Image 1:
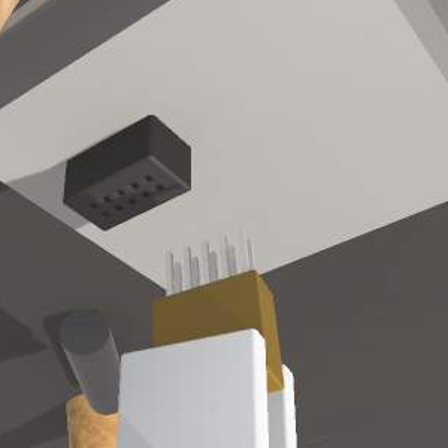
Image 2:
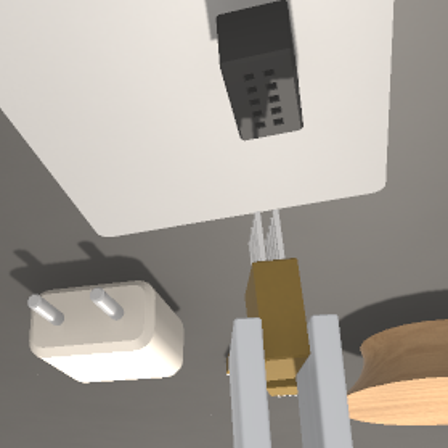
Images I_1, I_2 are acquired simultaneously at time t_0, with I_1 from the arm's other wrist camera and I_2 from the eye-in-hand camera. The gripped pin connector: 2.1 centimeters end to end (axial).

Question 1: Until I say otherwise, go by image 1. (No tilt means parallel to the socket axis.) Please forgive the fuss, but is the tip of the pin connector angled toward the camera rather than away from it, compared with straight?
No

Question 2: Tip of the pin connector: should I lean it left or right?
Right.

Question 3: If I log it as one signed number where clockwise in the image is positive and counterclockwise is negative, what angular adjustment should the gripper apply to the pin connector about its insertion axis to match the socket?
-13°

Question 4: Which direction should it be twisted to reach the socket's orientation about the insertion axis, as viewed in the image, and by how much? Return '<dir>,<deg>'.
counterclockwise,13

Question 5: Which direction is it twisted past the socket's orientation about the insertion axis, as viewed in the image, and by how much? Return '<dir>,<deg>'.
clockwise,13

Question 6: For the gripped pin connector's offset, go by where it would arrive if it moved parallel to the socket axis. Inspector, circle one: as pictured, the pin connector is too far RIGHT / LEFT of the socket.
Right

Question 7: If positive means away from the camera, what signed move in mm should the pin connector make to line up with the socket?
+5.5 mm

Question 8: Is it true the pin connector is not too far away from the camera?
Yes
